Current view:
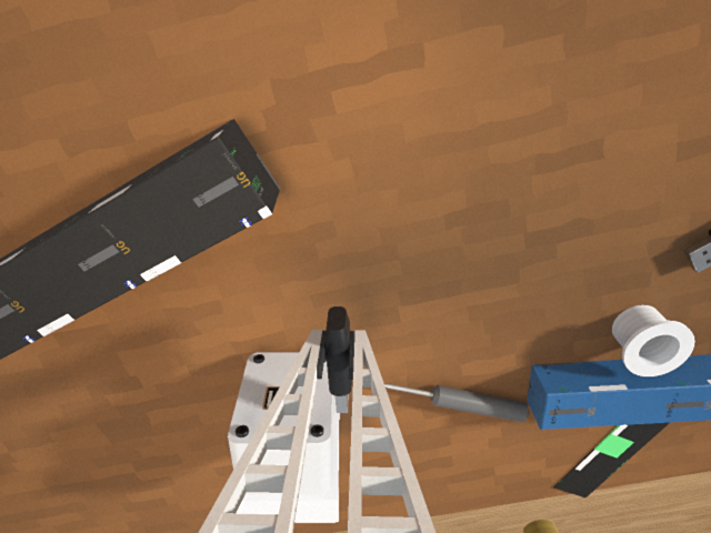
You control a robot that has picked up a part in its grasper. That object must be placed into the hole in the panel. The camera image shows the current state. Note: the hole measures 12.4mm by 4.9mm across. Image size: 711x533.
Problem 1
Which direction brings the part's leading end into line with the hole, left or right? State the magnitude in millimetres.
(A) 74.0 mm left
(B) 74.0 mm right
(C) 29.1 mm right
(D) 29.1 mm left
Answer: D

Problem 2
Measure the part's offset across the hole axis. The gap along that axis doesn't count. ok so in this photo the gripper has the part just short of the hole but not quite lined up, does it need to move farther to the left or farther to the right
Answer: farther to the left

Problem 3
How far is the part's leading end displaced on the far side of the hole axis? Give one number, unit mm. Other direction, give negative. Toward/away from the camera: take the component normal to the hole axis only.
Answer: -18.2

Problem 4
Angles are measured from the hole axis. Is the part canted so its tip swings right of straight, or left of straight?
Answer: Right

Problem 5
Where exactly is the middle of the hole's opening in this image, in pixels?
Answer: [271, 397]

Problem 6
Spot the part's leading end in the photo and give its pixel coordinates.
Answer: [342, 401]

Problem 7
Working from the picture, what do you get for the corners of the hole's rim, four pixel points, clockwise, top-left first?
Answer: [267, 387], [279, 387], [275, 408], [263, 408]

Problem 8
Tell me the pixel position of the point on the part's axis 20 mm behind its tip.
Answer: [339, 363]

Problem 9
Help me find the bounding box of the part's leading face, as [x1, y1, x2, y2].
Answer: [336, 390, 349, 413]

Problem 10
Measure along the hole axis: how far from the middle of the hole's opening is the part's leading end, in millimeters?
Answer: 12.5 mm

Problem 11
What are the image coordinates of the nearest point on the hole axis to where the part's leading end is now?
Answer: [269, 375]

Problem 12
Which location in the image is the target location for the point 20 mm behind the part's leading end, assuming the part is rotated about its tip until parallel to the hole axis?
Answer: [342, 362]

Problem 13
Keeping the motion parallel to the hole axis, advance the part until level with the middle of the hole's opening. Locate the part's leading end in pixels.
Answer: [342, 424]
